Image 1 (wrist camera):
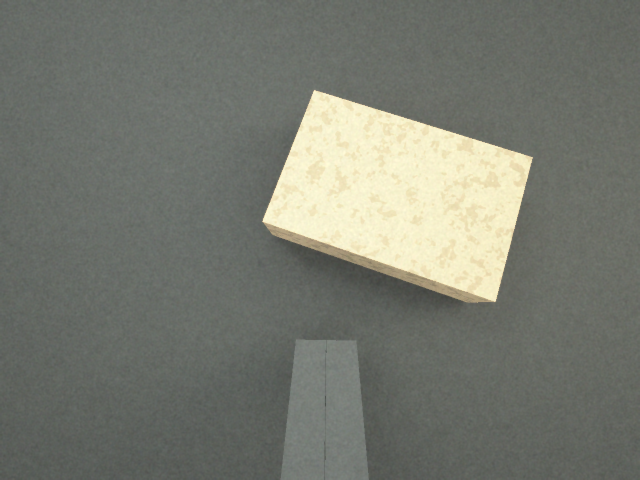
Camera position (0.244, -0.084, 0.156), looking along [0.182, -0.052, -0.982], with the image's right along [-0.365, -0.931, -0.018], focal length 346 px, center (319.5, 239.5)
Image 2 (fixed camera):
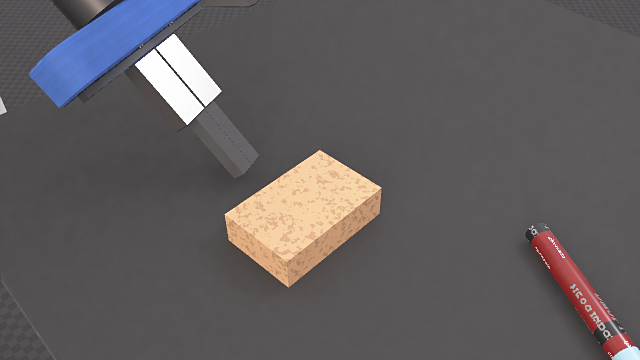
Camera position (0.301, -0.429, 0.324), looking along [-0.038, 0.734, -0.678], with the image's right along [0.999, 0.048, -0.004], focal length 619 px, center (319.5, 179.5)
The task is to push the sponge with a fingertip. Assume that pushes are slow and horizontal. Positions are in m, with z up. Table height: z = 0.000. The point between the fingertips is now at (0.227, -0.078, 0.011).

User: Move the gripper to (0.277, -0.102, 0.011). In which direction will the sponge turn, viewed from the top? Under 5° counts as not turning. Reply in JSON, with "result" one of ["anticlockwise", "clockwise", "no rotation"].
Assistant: {"result": "clockwise"}

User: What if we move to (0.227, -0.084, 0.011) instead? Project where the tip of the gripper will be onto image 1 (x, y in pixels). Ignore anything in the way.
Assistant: (340, 344)

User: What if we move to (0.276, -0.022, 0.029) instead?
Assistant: (136, 286)
